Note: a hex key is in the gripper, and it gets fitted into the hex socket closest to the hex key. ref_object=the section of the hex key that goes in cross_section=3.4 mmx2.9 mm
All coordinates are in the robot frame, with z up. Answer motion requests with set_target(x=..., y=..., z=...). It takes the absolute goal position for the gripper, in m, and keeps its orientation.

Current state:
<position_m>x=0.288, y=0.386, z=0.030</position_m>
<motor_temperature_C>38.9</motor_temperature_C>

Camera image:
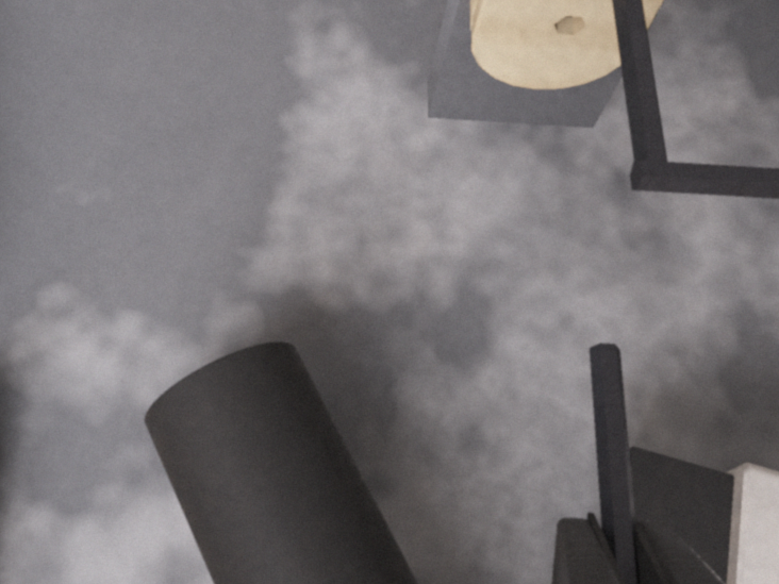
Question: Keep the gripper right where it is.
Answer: set_target(x=0.288, y=0.386, z=0.030)
